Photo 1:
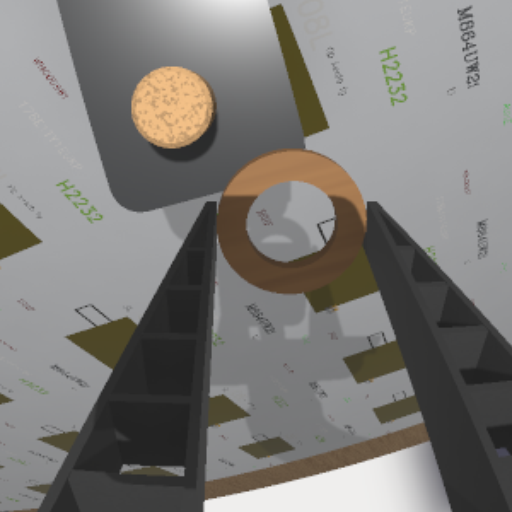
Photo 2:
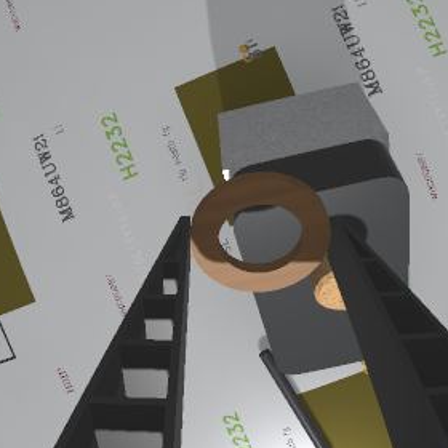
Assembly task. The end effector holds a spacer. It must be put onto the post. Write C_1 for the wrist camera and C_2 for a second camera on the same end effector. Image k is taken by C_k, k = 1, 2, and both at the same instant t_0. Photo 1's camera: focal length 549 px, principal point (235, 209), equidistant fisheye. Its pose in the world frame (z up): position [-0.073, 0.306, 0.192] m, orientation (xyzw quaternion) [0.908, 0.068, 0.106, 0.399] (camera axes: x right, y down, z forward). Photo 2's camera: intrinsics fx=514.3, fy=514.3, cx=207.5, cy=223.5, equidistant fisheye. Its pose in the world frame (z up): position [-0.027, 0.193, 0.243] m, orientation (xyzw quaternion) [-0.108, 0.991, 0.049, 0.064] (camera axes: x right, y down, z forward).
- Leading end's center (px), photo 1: (290, 220)
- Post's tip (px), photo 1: (170, 107)
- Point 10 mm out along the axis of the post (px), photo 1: (164, 108)
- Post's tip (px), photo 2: (347, 291)
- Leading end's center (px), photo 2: (260, 231)
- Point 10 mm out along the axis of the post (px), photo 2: (353, 315)
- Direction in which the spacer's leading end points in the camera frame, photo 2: [0.00, -0.59, 0.81]
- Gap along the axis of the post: 1.9 mm
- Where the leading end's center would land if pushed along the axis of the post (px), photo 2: (259, 226)
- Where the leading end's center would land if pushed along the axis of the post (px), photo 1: (290, 218)

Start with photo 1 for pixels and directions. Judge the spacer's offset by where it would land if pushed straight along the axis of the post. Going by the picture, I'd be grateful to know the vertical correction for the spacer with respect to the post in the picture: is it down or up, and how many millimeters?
Up, 28.7 mm

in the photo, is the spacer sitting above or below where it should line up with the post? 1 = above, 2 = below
2

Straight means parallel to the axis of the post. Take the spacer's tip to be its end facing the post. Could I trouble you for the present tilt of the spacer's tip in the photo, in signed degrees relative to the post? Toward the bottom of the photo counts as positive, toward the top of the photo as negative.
-5°

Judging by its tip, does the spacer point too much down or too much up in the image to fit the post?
up

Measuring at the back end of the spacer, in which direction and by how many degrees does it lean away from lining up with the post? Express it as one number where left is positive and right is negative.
-2°

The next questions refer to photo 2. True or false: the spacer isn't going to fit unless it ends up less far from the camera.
False

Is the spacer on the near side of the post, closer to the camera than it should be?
Yes
